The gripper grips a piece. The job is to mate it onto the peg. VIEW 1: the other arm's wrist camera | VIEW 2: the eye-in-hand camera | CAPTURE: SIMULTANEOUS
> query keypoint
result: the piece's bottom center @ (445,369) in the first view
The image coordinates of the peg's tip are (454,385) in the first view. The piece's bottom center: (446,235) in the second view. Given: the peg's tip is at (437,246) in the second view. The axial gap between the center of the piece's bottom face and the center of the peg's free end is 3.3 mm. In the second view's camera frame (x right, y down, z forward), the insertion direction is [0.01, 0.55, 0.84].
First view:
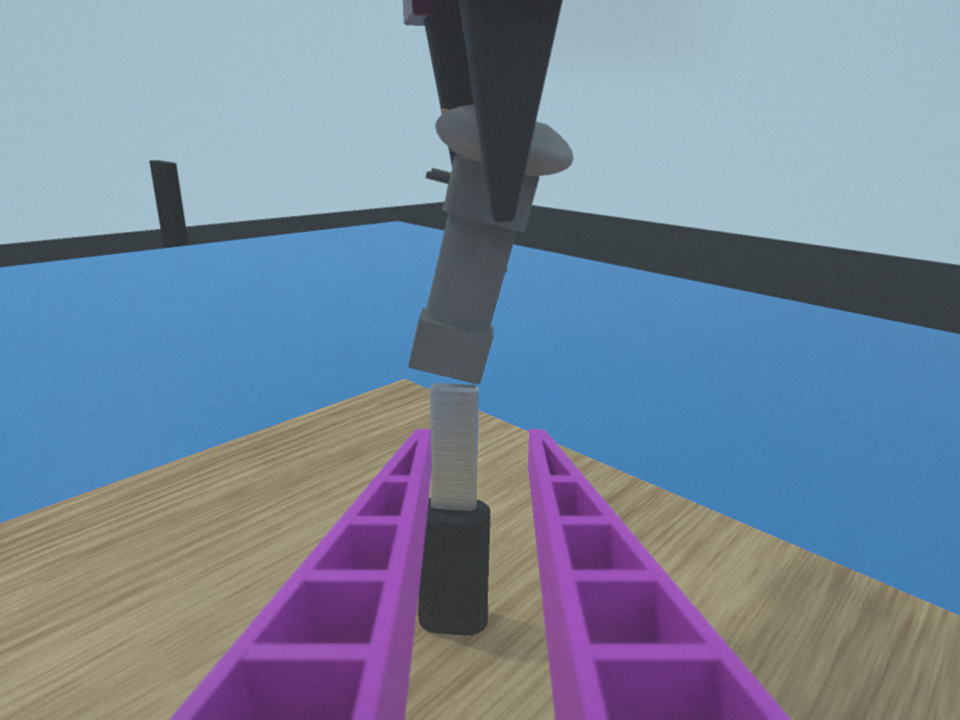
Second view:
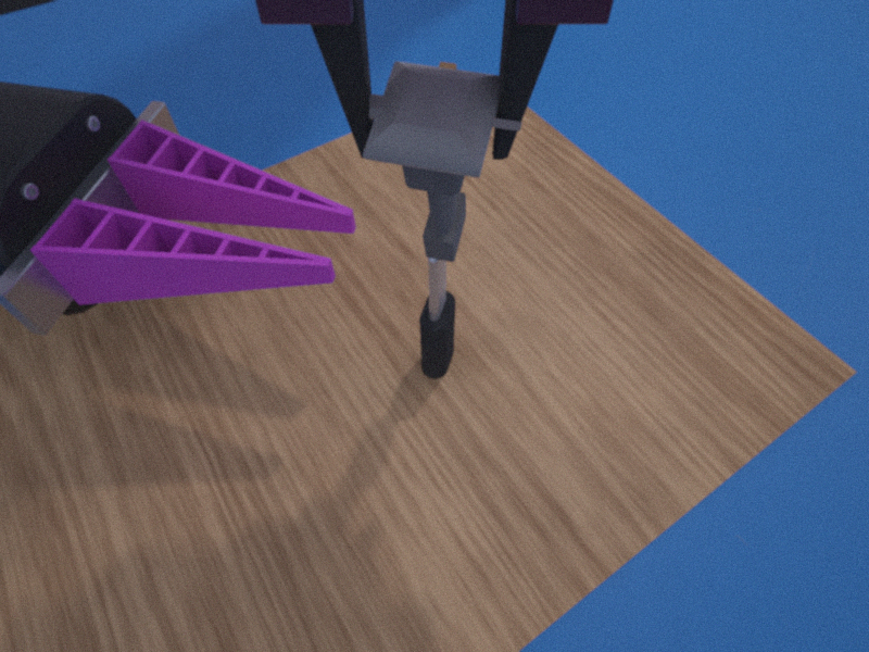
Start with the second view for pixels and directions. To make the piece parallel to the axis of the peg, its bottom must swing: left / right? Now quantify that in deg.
left, 3.4°
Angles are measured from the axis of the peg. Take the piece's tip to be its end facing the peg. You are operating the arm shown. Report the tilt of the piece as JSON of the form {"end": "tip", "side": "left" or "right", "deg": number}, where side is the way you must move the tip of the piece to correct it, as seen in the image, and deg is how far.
{"end": "tip", "side": "left", "deg": 3.4}
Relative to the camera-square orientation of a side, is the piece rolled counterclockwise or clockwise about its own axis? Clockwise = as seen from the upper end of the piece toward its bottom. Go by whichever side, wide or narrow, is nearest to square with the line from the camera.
clockwise
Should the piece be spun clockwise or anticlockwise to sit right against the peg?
clockwise
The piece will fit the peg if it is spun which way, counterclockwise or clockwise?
clockwise
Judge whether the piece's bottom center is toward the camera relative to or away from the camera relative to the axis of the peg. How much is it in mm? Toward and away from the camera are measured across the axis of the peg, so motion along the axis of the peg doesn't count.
away, 1.8 mm
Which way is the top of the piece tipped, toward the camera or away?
toward
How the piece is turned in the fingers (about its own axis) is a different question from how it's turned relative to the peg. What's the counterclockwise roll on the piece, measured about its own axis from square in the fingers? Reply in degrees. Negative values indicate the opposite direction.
-13.8
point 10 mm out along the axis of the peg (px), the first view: (454,347)
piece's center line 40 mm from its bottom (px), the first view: (486,208)
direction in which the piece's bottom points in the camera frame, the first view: [-0.25, 0.90, 0.36]
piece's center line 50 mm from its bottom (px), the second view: (436,131)
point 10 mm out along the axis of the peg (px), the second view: (437,225)
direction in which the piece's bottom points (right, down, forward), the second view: [0.07, 0.35, 0.93]
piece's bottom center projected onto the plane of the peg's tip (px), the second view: (446,242)
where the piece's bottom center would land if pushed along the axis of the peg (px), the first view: (445,381)
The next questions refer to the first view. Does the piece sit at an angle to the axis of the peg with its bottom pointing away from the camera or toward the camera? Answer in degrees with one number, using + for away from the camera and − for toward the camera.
1.2
